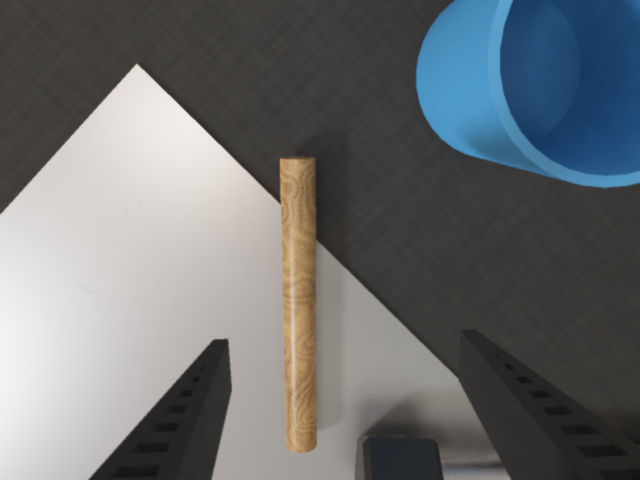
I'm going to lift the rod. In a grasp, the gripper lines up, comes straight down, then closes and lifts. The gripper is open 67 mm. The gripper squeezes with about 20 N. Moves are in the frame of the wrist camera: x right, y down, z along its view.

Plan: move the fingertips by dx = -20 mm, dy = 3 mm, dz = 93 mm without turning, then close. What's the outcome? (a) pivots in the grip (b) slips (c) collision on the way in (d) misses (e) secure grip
d
